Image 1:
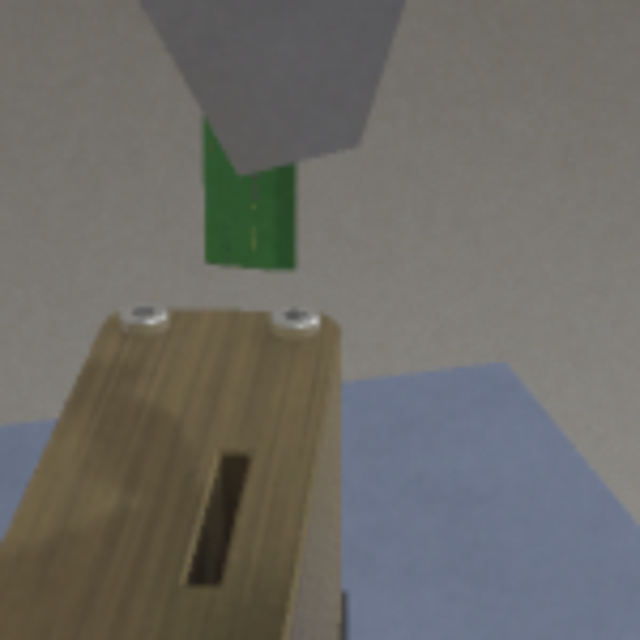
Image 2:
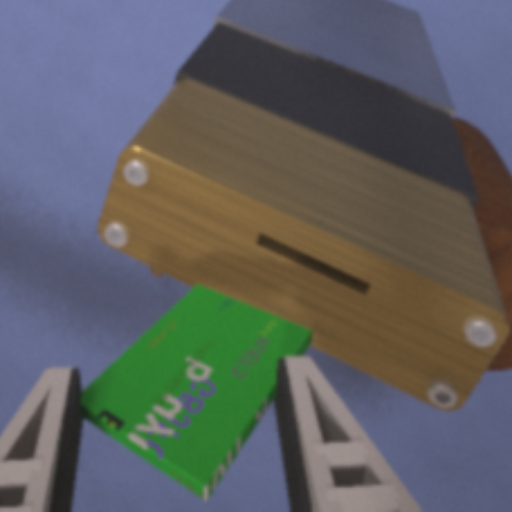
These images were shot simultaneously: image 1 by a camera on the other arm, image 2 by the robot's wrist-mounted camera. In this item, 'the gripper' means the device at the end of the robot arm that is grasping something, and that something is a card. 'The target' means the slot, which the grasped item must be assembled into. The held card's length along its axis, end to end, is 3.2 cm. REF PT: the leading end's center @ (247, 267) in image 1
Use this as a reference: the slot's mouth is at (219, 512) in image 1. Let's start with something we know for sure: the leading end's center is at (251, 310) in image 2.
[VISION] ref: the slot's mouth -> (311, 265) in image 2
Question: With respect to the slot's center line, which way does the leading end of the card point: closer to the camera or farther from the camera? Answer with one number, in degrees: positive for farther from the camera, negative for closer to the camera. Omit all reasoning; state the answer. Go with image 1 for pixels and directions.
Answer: -20
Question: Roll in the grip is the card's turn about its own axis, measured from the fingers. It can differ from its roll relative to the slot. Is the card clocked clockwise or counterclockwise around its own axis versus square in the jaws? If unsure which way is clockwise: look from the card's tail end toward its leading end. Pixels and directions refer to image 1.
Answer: Counterclockwise
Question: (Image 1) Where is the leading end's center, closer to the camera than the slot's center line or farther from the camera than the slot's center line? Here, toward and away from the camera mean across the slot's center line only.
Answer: Farther
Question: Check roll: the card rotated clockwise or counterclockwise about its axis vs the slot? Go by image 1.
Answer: Counterclockwise
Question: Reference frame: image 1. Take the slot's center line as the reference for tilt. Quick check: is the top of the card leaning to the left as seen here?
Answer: No.
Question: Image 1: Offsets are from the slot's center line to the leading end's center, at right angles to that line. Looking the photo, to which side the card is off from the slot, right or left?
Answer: Right
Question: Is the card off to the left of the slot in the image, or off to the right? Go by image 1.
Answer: It's off to the right.
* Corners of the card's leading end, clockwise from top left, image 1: (204, 264), (224, 264), (297, 271), (274, 271)
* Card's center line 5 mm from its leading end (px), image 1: (247, 213)
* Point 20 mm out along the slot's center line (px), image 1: (209, 322)
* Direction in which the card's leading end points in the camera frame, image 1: [0.00, 0.97, 0.26]
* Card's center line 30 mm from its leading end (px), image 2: (143, 435)
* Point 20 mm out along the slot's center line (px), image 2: (303, 342)
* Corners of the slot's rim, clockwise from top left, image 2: (260, 234), (370, 285), (365, 297), (255, 245)
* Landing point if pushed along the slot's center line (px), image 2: (269, 235)
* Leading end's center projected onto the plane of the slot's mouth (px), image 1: (255, 460)
